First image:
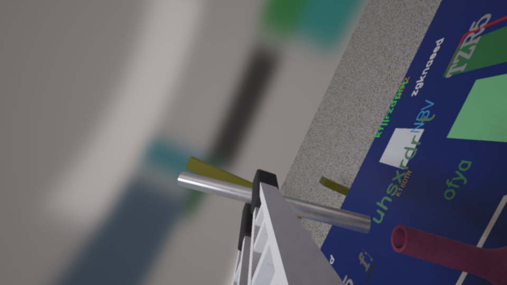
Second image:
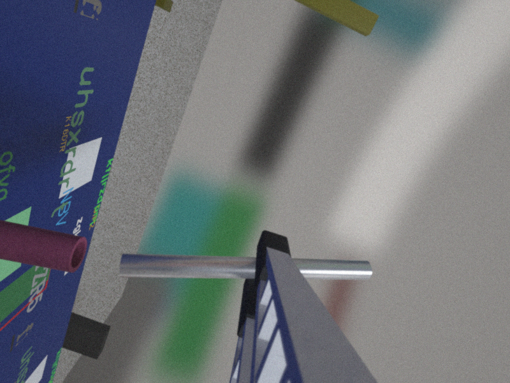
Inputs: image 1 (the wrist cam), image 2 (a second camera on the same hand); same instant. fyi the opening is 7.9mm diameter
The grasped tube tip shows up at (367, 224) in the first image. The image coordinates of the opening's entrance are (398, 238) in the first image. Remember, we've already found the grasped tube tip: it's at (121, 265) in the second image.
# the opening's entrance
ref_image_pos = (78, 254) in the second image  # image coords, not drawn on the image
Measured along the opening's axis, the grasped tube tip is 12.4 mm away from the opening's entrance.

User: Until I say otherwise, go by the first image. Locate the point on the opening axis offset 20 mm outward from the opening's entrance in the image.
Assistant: (349, 223)
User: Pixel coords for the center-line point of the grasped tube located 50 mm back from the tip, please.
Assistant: (249, 195)
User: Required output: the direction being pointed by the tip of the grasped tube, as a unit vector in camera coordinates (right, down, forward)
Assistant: [0.96, 0.18, -0.23]
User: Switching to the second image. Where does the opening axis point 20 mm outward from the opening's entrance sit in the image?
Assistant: (146, 268)
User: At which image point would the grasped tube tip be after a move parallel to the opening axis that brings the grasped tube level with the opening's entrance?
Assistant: (79, 256)
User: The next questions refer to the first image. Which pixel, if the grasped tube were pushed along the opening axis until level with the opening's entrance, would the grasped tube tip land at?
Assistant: (398, 233)
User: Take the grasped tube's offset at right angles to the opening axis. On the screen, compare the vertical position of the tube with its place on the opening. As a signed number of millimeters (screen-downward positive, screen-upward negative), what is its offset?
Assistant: -1.7 mm
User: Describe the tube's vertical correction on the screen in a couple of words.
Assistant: Move it down
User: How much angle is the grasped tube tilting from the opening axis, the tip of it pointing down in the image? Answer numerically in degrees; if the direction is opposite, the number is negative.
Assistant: -2
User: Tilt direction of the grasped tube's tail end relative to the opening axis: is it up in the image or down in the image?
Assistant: down
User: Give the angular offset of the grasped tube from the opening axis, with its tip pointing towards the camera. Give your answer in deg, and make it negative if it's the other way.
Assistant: 11
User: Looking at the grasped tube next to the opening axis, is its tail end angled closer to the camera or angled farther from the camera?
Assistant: farther
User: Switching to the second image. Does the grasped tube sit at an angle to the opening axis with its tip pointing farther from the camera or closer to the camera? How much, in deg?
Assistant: closer, 5°
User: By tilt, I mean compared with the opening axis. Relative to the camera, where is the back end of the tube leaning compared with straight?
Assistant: Away from the camera
